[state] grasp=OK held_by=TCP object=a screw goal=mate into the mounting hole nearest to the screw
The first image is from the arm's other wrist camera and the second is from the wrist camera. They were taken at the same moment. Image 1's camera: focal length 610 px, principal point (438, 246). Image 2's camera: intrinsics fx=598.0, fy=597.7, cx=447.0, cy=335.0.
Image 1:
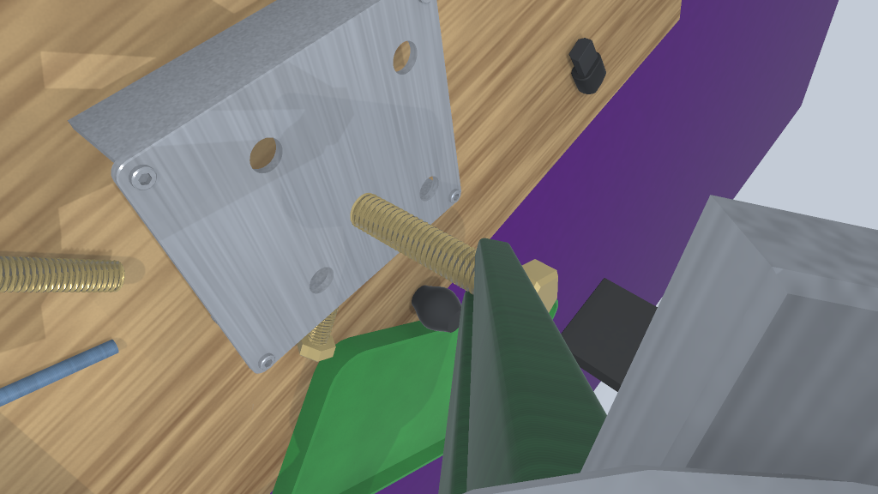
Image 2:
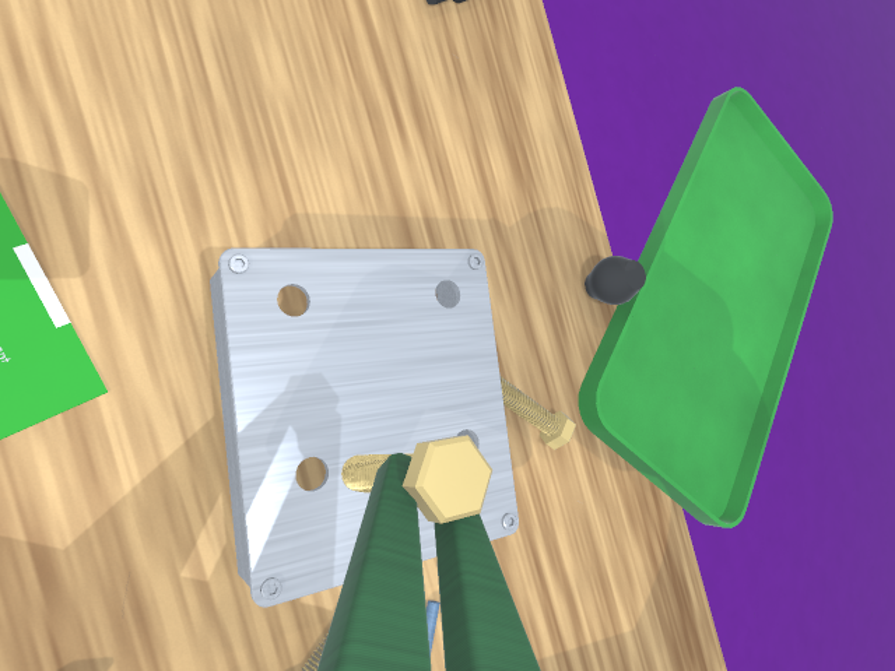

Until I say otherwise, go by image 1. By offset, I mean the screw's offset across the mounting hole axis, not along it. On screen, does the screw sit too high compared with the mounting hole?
Yes

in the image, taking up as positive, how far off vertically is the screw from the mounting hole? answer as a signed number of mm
+1.9 mm

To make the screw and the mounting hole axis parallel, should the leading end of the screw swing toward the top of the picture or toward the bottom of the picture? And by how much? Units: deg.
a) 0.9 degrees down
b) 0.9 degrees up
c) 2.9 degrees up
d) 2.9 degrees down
c

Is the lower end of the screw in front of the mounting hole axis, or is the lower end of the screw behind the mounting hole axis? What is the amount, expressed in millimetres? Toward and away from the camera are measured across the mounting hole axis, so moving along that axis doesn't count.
2.4 mm behind

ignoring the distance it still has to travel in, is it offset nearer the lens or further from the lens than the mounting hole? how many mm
further from the lens, 2.4 mm

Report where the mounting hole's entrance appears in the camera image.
(266, 155)

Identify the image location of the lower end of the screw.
(362, 209)

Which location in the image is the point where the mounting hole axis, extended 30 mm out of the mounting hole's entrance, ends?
(333, 199)

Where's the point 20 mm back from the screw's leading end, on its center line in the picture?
(420, 241)

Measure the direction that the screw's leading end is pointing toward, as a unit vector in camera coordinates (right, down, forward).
[-0.77, -0.42, 0.48]

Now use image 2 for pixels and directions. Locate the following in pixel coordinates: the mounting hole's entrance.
(312, 474)

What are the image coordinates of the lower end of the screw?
(357, 473)

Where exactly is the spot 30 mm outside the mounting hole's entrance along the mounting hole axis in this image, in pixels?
(344, 481)

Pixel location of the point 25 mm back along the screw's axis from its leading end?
(395, 475)

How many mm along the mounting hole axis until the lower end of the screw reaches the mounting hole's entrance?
38.1 mm

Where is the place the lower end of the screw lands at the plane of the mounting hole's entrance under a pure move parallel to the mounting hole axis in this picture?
(315, 464)

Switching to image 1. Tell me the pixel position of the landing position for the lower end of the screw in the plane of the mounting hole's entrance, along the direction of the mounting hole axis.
(275, 153)

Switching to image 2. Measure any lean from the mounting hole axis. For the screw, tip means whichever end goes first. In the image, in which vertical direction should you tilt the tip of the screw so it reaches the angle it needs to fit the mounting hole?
Up

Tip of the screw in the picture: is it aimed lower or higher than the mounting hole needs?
lower
